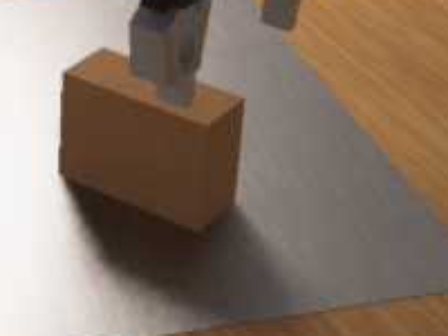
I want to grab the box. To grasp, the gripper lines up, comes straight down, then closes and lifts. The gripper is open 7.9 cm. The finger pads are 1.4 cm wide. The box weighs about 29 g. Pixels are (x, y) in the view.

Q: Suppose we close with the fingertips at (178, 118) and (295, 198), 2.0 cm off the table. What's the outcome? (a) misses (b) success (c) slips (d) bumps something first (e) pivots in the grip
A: c
